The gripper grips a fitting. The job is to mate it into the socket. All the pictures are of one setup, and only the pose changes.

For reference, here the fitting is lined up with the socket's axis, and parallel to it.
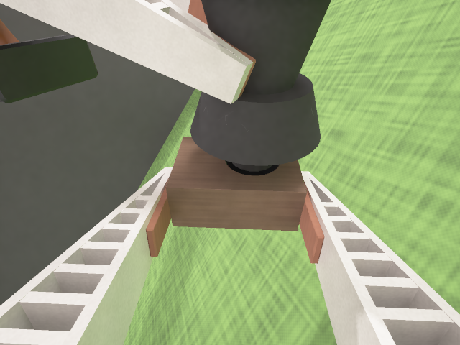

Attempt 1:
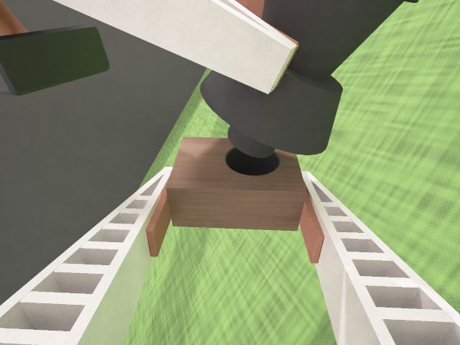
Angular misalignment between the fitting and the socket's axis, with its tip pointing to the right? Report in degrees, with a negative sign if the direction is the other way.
-21
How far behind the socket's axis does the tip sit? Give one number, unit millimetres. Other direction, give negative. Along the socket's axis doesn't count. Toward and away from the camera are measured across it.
-3.2
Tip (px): (249, 142)
